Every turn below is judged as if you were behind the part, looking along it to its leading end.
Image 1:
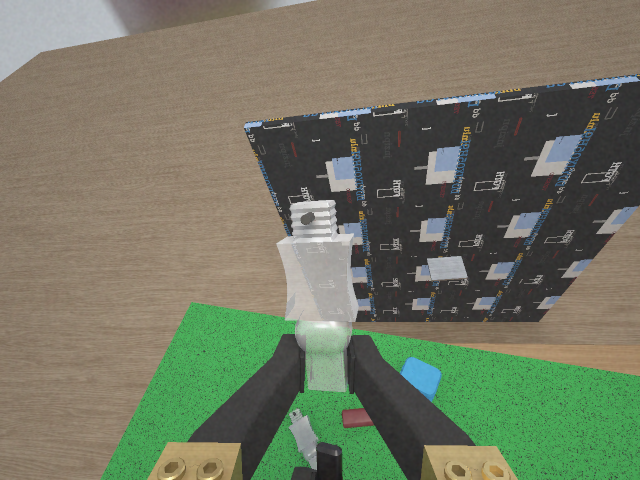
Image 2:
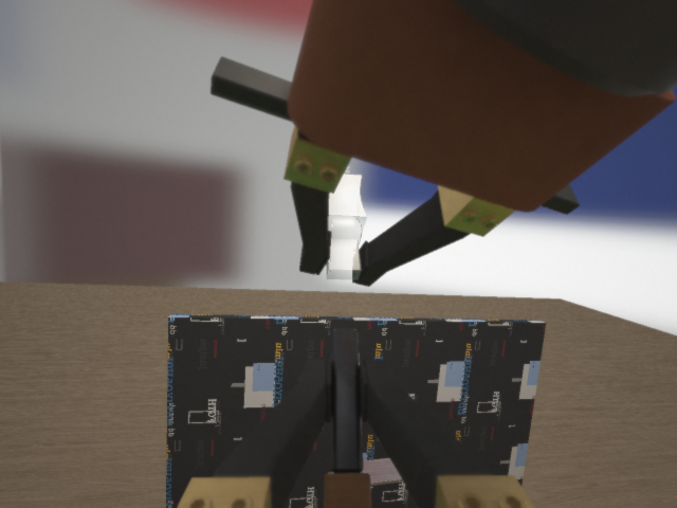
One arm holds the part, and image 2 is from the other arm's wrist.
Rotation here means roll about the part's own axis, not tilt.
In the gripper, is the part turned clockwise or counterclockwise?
Clockwise
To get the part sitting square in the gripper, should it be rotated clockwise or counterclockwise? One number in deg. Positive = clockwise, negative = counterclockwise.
-13
